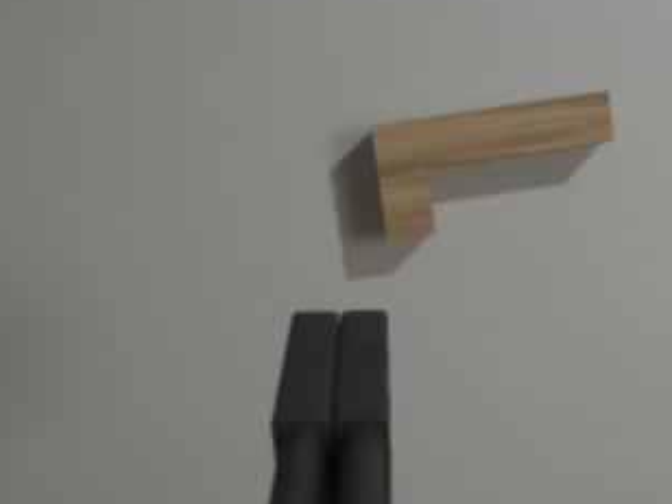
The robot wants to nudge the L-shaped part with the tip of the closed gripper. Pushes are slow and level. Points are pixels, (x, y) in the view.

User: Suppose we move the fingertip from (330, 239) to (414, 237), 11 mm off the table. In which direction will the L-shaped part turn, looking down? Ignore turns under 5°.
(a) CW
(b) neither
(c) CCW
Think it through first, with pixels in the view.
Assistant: In the view, it goes mostly right.
The center of mass is at (471, 150).
The push's line passes below the center of mass.
Pushing right, below the center of mass, turns it counterclockwise.
Answer: c
